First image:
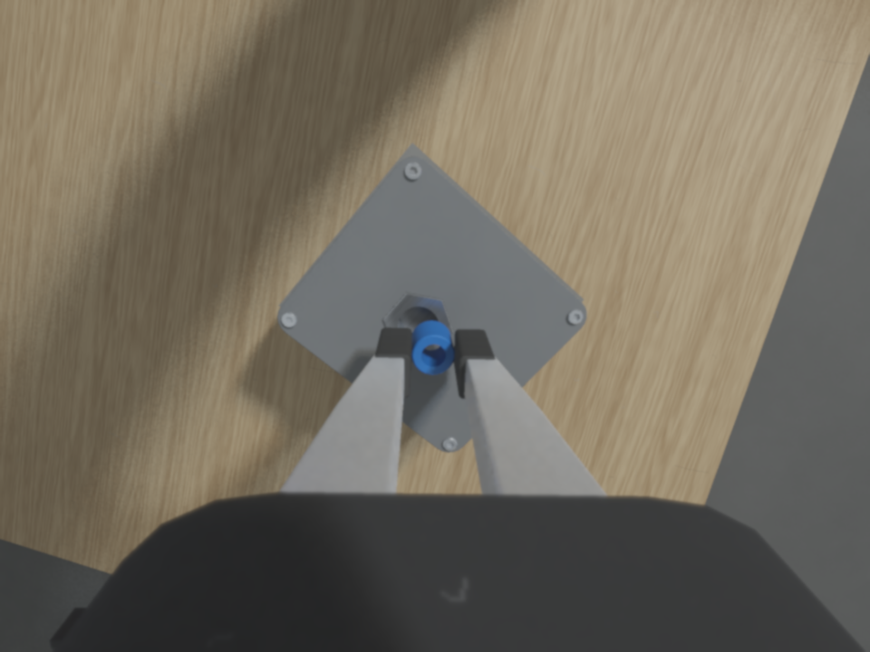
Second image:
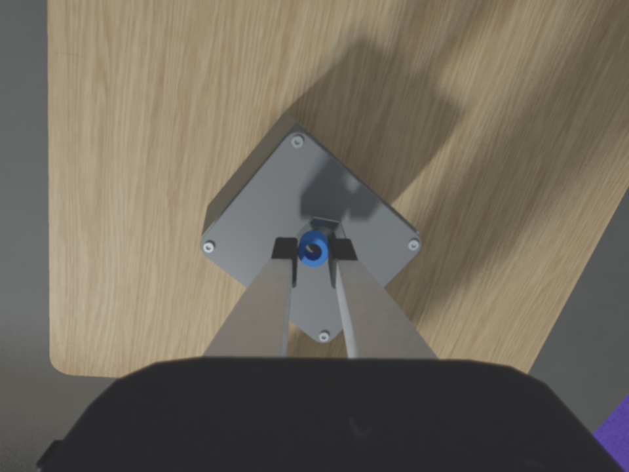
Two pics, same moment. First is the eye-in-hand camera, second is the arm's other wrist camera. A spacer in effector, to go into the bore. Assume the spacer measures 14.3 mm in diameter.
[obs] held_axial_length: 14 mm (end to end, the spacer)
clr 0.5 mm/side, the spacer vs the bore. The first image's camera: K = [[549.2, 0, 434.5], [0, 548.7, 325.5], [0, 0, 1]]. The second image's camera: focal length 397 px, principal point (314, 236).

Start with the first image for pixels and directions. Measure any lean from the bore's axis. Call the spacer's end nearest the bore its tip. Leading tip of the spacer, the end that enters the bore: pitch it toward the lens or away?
Away

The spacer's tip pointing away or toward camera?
toward

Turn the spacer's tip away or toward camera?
away

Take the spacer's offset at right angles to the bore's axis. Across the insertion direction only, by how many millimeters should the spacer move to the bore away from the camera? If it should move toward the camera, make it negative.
-1.6 mm

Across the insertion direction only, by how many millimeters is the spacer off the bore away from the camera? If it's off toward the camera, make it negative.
+1.6 mm

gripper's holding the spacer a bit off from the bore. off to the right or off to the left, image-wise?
to the right

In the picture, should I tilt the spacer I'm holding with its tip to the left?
No
